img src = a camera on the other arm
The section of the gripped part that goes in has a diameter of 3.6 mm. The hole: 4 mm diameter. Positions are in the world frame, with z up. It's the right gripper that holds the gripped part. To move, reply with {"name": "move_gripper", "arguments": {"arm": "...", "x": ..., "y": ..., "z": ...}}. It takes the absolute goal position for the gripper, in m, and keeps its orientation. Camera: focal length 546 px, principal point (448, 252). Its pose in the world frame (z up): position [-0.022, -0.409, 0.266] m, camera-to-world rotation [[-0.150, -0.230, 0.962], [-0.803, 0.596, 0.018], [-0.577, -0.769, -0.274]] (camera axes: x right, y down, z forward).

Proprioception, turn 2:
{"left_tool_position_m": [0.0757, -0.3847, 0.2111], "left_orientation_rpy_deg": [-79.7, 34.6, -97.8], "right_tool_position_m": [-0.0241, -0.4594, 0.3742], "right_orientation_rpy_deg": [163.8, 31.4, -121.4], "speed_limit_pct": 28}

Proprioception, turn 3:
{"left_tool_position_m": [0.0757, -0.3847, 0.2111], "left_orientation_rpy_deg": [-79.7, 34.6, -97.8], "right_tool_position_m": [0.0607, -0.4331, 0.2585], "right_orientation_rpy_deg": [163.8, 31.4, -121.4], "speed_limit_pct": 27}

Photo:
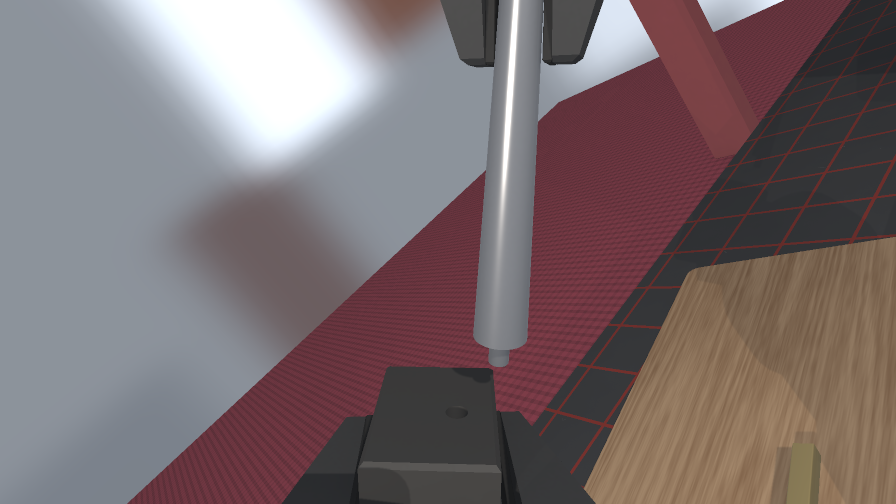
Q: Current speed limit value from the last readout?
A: 27%

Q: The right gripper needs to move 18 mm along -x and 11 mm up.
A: {"name": "move_gripper", "arguments": {"arm": "right", "x": 0.0427, "y": -0.4331, "z": 0.2695}}

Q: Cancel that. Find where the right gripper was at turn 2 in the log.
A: [-0.0241, -0.4594, 0.3742]
